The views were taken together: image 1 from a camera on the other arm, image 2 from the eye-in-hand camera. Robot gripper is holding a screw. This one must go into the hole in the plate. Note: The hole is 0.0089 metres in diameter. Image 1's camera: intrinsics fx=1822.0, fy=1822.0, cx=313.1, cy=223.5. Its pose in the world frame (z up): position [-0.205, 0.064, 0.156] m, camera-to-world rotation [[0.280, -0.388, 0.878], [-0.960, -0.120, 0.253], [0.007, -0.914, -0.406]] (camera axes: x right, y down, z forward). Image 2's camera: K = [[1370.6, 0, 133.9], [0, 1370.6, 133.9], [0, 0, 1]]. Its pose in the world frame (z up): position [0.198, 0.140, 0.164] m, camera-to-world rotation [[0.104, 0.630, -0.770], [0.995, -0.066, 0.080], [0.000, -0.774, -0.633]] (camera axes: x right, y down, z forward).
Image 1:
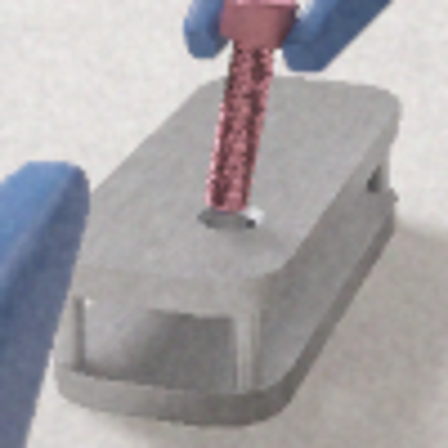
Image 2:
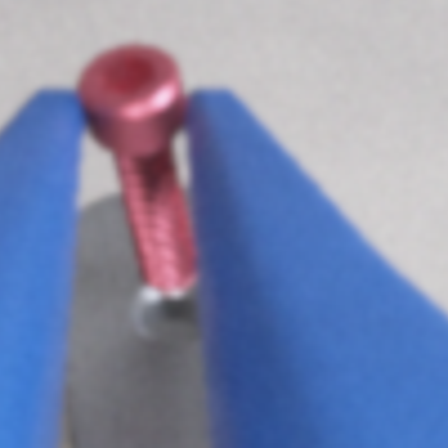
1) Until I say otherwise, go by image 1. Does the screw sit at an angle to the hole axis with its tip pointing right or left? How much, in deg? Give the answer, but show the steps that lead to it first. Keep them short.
Tip at (225, 203)
30 mm back along its center line: (256, 37)
If it were straight, that would be at (223, 37)
The difference has a component of 32.8 px right
At about 6.04 px/mm, that's 32.8 / 6.04 = 5.4 mm
Its rear end leans asin(5.4 / 30) = 10° that way, so its tip points left
Final answer: 10 degrees left
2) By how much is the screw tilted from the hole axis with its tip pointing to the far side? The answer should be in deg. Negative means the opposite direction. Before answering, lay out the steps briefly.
If it were straight, the screw would be seen about 67° from end-on
It's seen about 70° from end-on
Its rear end leans 70 - 67 = 3° to the far side, so its tip points to the near side
Final answer: -3
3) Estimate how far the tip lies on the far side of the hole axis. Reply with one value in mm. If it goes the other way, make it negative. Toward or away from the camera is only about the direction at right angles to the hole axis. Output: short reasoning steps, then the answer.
Image 1: tip at (225, 203), hole at (230, 217)
Image 2: tip at (168, 271), hole at (173, 311)
Let g be the gap along the axis, d the offset away from image 1's camera, and s the offset to the right in image 1
s ≈ -0.9 mm
In image 1 it looks 2.3 mm out along the axis: 0.92 g + 0.4 d = 2.3
In image 2 it looks 5.3 mm out along the axis: 0.69 g - 0.65 d - 0.33 s = 5.3
Solving: g = 4.0 mm, d = -3.5 mm
Final answer: -3.5
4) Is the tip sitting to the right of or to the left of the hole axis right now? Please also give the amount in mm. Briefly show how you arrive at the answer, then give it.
Tip at (225, 203), hole at (230, 217)
Gap along the axis ≈ 4.1 mm
Pushed straight in, it lands at (226, 225)
Its miss has a component of 5.1 px left
Scale that way ≈ 5.76 px/mm
Offset = 5.1 / 5.76 = 0.9 mm
Final answer: 0.9 mm left
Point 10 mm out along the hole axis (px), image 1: (230, 164)
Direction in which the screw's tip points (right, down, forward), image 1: [-0.19, 0.92, 0.35]
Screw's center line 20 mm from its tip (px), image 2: (148, 174)
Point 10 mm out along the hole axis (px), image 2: (174, 258)
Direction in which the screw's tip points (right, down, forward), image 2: [0.15, 0.69, 0.71]
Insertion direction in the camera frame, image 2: [0.00, 0.77, 0.63]
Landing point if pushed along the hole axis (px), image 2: (168, 292)
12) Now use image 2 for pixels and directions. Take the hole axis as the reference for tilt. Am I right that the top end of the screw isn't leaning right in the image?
Yes
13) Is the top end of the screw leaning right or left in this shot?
Left.
